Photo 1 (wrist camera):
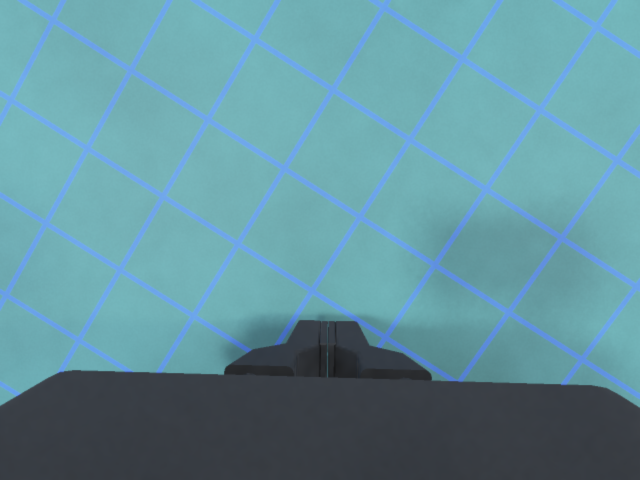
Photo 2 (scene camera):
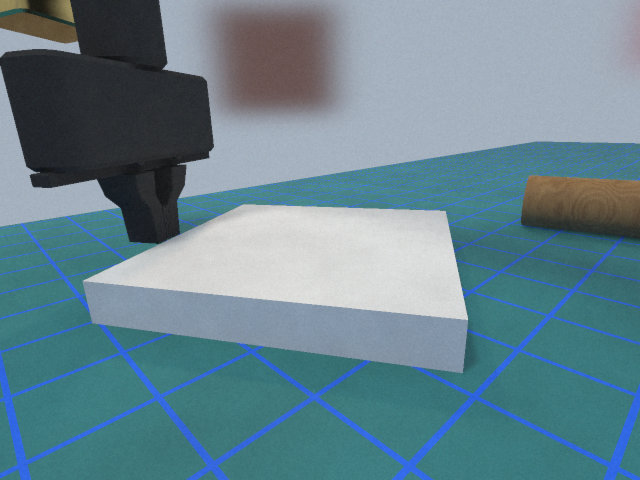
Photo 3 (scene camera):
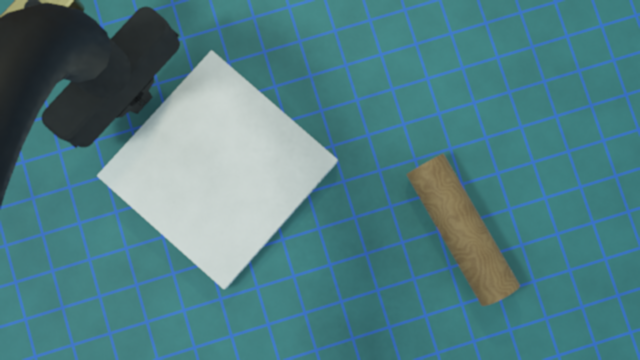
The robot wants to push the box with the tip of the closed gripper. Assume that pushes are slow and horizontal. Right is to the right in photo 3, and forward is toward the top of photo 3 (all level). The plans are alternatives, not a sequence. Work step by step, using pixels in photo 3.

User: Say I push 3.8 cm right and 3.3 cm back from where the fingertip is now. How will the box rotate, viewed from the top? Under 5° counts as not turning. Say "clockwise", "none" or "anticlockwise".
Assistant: Center of mass: (219, 169)
Path: (136, 98) to (176, 133)
Looking along the push, its line passes 0.1 cm right of the center of mass.
That leaves almost no lever to turn it.
Answer: none

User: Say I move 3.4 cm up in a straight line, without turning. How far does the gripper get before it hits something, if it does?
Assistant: Path of the gripper's tip: (136, 98) to (126, 89)
Height above the table: 1.5 cm to 4.9 cm
Nothing is in the way.
Answer: All the way

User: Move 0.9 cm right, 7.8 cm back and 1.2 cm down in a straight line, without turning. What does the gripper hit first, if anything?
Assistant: Path of the gripper's tip: (136, 98) to (147, 182)
Height above the table: 1.5 cm to 0.3 cm
After 1.8 cm, a finger hits the box at (147, 124).
Answer: The box

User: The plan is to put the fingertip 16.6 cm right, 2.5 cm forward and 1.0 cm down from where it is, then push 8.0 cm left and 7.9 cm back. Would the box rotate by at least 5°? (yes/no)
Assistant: Center of mass: (219, 169)
Path: (315, 74) to (230, 157)
Looking along the push, its line passes 0.1 cm right of the center of mass.
That leaves almost no lever to turn it.
Answer: no

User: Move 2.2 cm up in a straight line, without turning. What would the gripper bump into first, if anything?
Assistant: Path of the gripper's tip: (136, 98) to (130, 92)
Height above the table: 1.5 cm to 3.8 cm
Nothing is in the way.
Answer: Nothing

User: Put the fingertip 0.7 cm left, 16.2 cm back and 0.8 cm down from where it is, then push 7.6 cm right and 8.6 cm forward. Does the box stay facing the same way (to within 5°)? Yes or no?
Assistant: Center of mass: (219, 169)
Path: (126, 273) to (210, 179)
The line of the push goes through the center of mass.
That leaves almost no lever to turn it.
Answer: Yes

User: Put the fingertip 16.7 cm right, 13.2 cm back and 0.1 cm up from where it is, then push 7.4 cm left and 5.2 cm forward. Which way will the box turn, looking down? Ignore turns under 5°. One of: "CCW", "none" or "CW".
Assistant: Center of mass: (219, 169)
Path: (316, 240) to (235, 183)
Looking along the push, its line passes 0.2 cm left of the center of mass.
That leaves almost no lever to turn it.
Answer: none

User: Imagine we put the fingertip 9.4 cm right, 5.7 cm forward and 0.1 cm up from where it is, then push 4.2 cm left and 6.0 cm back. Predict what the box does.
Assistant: Center of mass: (219, 169)
Path: (239, 38) to (192, 101)
Looking along the push, its line passes 5.6 cm right of the center of mass.
Pushing on the right turns it counterclockwise.
Answer: It slides, and turns counterclockwise by about 20° (seen from above).
